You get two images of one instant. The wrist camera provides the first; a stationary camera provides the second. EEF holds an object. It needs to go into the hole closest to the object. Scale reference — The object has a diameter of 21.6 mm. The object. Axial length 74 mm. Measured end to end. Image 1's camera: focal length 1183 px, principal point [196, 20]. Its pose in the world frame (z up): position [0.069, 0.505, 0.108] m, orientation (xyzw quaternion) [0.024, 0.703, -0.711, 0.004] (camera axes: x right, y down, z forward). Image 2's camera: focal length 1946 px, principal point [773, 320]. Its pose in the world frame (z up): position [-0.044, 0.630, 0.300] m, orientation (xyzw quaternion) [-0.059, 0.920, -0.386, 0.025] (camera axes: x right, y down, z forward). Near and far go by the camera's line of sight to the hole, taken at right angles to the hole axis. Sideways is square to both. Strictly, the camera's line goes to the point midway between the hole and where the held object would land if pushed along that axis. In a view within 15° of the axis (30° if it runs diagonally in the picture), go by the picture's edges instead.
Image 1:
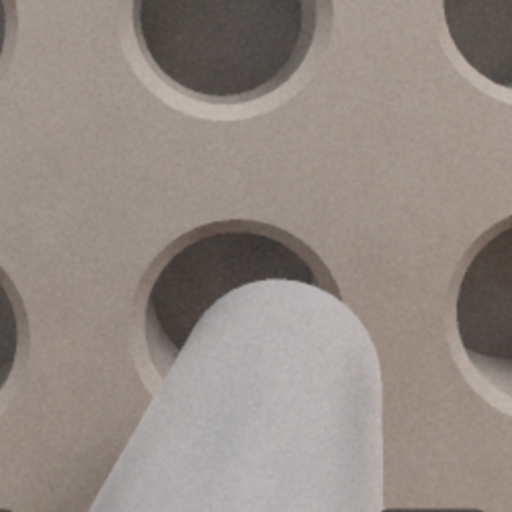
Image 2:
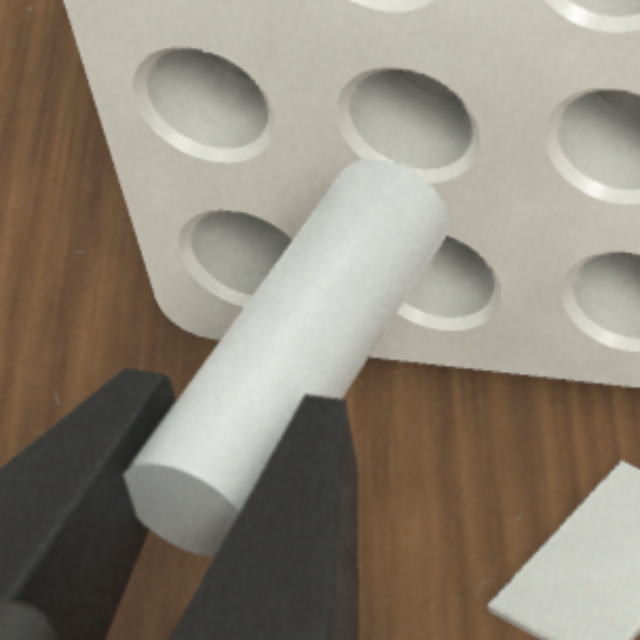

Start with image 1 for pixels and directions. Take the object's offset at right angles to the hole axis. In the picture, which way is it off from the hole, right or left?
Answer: right
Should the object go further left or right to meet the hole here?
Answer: left
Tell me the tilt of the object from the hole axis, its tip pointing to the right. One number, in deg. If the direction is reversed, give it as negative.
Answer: 9
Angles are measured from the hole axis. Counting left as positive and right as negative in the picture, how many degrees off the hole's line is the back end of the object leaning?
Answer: 9°
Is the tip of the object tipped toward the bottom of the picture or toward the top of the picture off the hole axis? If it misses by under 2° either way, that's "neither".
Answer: neither
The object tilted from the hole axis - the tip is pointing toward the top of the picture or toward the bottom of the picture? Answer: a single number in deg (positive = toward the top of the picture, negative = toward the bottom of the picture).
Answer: 1
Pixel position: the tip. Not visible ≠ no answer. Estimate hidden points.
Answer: [280, 378]
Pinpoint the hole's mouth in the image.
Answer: [237, 328]
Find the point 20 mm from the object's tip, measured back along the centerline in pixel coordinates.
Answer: [263, 445]
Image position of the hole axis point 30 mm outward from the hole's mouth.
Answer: [247, 401]
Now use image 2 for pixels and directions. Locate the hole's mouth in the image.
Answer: [408, 126]
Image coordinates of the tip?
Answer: [393, 205]
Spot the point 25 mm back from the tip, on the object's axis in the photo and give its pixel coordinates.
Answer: [330, 298]
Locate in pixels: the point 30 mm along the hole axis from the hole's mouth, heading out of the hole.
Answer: [359, 231]
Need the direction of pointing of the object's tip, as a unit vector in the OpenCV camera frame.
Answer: [0.30, -0.68, 0.67]
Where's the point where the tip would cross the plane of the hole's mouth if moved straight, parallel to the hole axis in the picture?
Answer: [428, 129]
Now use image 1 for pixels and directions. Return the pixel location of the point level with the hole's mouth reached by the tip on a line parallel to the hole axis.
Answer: [268, 327]
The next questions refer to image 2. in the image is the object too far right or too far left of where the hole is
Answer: too far right
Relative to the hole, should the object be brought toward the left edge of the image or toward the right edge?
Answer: It should be brought toward the left edge.
